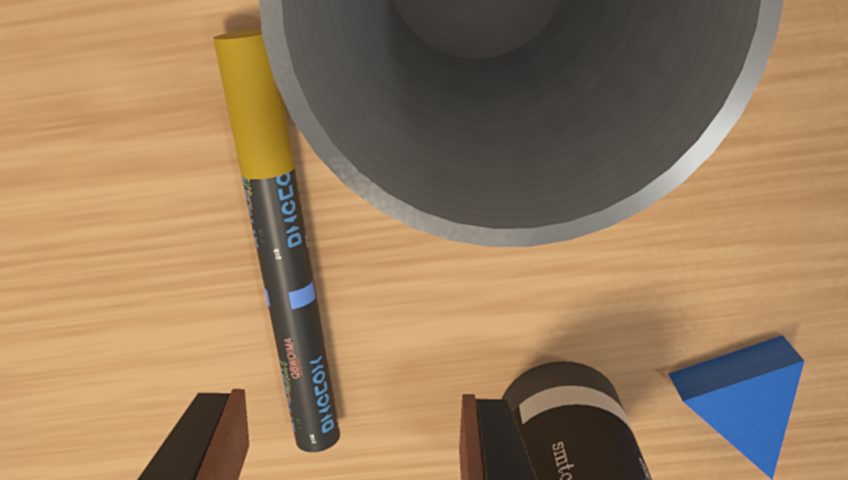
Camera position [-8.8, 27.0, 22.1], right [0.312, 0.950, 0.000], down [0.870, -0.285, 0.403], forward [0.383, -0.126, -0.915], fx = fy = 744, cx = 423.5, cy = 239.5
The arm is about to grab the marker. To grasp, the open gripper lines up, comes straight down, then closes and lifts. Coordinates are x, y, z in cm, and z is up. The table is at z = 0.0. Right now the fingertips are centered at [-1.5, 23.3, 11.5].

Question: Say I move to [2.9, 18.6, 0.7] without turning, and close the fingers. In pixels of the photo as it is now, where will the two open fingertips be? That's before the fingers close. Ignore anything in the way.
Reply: [240, 354] and [350, 356]

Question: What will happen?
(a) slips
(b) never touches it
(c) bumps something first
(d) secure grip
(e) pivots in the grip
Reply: d

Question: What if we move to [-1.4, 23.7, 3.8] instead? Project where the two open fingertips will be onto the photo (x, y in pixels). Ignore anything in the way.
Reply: [324, 234] and [461, 237]

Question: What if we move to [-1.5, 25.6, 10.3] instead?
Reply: [375, 345] and [574, 349]

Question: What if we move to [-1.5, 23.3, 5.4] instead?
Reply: [301, 264] and [449, 267]
